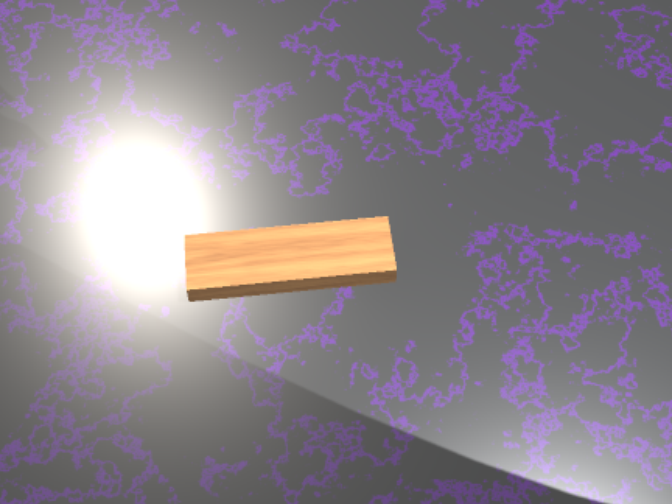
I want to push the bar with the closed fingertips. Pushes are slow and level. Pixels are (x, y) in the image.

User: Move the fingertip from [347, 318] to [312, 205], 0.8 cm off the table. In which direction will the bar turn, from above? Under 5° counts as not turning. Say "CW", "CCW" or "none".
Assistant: CCW

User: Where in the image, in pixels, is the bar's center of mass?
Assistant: [289, 258]
